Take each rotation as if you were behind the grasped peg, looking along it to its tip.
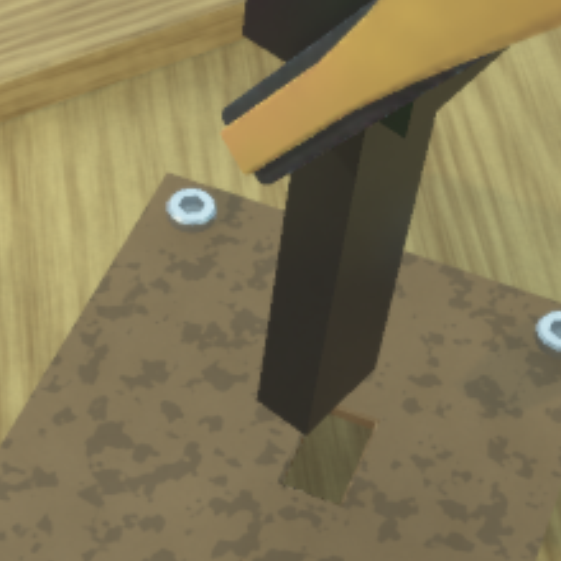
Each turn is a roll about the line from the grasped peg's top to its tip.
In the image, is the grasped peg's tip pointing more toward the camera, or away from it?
away
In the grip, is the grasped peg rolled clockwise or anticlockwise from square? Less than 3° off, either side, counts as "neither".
anticlockwise
